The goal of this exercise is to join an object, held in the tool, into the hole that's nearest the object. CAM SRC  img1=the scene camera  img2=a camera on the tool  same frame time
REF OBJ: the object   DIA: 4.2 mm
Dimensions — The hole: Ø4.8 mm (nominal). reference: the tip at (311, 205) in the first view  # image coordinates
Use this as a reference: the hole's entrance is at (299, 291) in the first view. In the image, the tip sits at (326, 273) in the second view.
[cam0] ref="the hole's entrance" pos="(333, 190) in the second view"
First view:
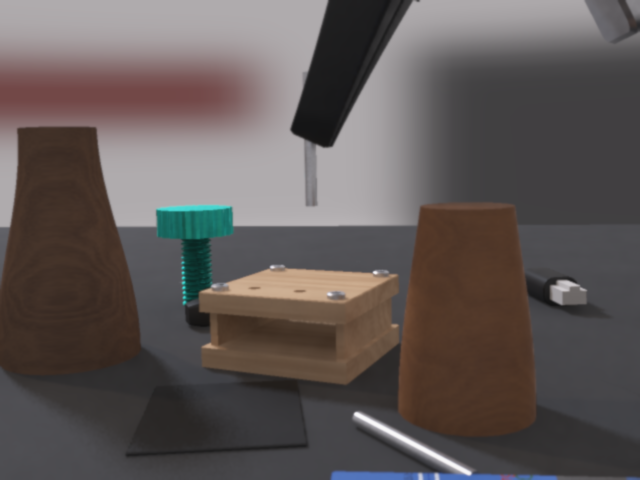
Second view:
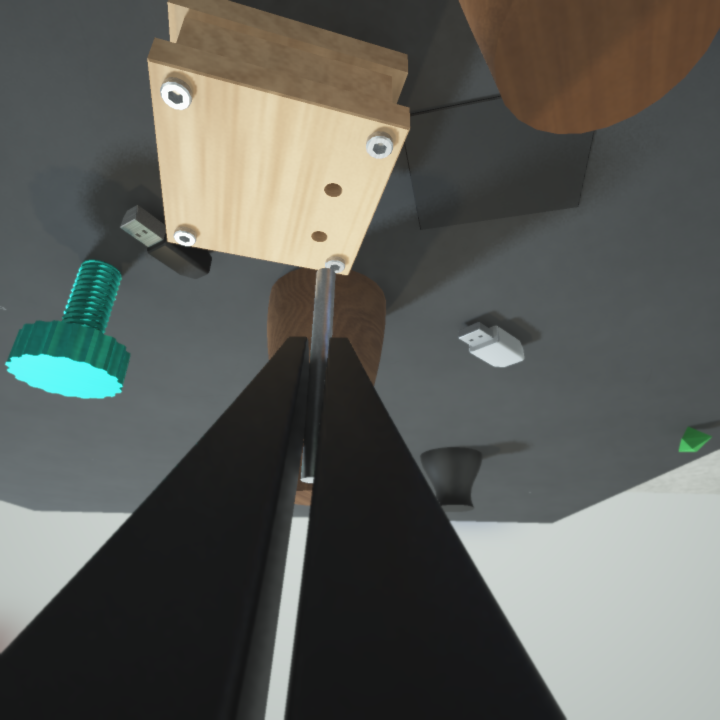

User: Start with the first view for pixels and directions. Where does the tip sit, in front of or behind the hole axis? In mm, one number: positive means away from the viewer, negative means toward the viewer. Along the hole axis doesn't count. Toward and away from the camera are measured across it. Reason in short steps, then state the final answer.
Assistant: The first view: tip at (311, 205), hole at (299, 291)
The second view: tip at (326, 273), hole at (333, 190)
Let g be the gap along the axis, d the offset away from the first view's camera, and s the offset to the right in the first view
s ≈ 4.7 mm
In the first view it looks 29.6 mm out along the axis: 0.98 g + 0.19 d = 29.6
In the second view it looks -0.4 mm across the axis (right is positive): -0.96 d - 0.27 s = -0.4
Solving: g = 30.4 mm, d = -0.9 mm
Answer: -0.9
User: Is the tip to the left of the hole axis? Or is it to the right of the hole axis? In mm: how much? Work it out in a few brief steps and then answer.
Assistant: Tip at (311, 205), hole at (299, 291)
Gap along the axis ≈ 30.4 mm
Pushed straight in, it lands at (313, 291)
Its miss has a component of 13.3 px to the right
Scale that way ≈ 2.81 px/mm
Offset = 13.3 / 2.81 = 4.7 mm
Answer: 4.7 mm right
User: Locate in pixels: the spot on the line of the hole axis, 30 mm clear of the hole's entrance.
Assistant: (297, 207)
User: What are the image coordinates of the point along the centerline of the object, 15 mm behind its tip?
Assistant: (310, 162)
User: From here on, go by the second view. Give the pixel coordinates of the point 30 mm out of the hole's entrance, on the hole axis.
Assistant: (327, 285)
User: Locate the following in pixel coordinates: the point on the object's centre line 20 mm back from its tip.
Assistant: (320, 353)
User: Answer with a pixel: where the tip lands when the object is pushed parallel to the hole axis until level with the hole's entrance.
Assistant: (332, 175)
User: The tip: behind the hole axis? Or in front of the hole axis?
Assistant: In front
